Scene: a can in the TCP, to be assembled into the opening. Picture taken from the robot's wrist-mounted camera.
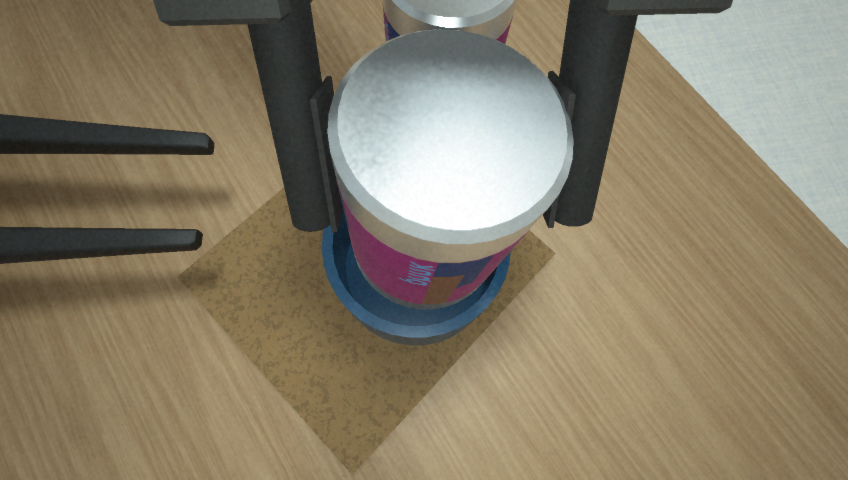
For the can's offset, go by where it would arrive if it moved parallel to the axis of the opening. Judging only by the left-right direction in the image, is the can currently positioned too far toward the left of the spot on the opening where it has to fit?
No
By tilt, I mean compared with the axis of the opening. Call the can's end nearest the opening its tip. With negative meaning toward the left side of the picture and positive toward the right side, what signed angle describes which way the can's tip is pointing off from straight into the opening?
-3°
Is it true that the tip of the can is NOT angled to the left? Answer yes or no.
no
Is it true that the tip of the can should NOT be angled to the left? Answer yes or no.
yes
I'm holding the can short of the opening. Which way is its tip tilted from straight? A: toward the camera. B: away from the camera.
A
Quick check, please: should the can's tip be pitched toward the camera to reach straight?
No
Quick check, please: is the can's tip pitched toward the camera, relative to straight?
Yes
